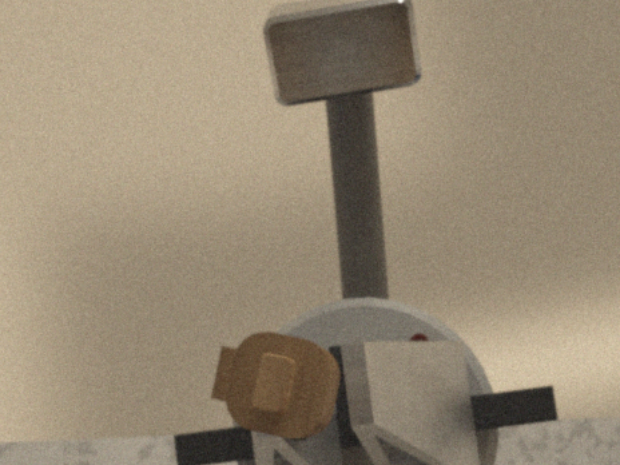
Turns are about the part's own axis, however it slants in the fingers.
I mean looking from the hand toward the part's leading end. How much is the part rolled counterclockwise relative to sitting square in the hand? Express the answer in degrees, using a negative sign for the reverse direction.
19
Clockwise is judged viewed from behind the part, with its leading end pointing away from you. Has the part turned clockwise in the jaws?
no
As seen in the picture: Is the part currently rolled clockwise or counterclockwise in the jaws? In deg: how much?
clockwise, 19°
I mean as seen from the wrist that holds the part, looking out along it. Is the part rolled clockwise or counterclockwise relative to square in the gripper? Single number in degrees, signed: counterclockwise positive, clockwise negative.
19
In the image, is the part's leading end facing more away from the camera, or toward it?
toward
